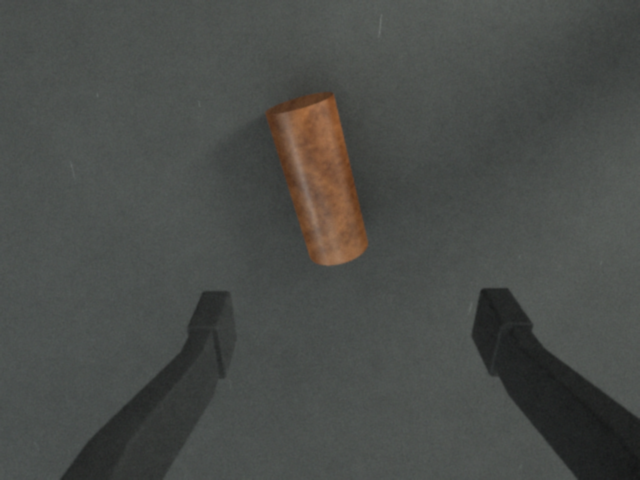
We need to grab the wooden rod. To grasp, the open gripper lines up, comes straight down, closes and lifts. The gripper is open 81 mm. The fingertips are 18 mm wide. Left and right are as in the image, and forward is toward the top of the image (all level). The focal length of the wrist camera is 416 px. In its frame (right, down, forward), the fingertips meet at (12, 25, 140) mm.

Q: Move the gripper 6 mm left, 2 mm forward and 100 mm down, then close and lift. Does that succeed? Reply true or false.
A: true
